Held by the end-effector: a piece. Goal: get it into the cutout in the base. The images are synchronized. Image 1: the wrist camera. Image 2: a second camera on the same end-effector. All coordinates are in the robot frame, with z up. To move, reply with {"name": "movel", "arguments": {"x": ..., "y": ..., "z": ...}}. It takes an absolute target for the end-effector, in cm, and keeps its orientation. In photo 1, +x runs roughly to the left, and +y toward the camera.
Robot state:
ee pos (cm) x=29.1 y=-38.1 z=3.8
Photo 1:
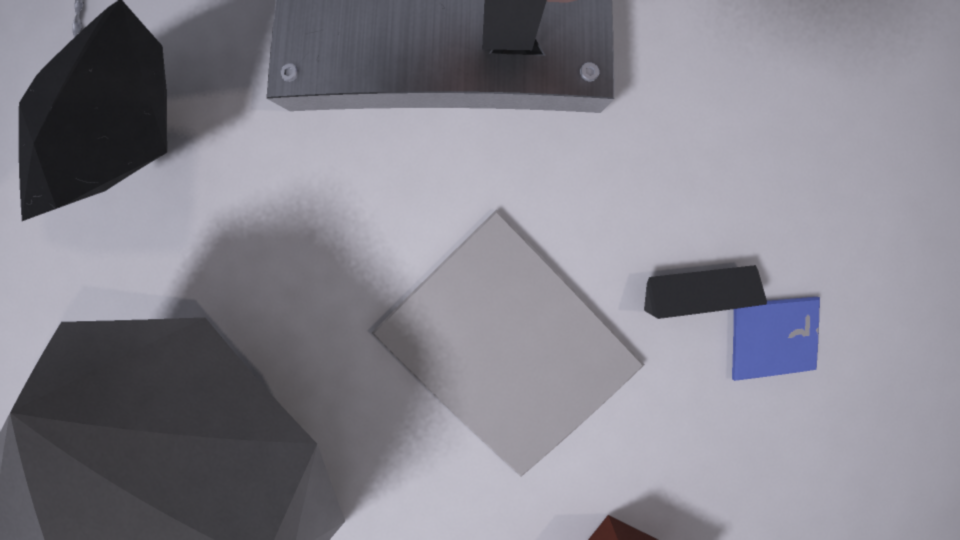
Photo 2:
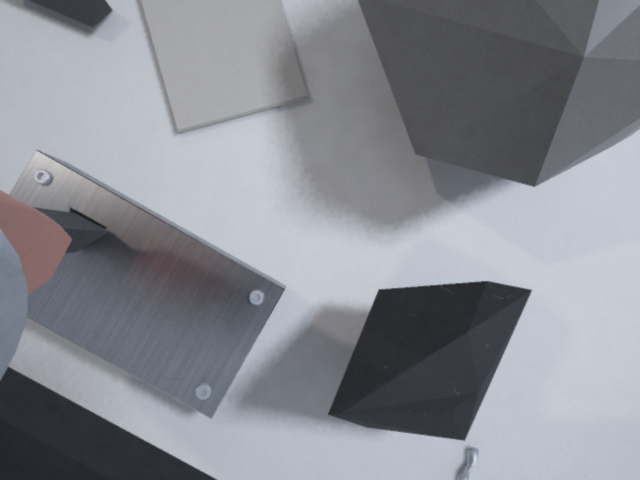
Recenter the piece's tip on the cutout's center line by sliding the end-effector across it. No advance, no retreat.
{"name": "movel", "arguments": {"x": 28.9, "y": -38.1, "z": 3.8}}
